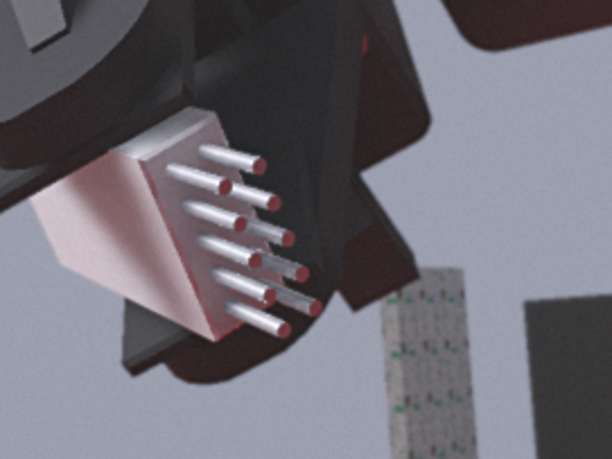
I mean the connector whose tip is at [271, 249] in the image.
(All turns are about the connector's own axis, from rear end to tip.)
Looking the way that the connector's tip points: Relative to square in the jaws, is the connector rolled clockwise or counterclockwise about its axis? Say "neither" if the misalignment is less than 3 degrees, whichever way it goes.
Counterclockwise
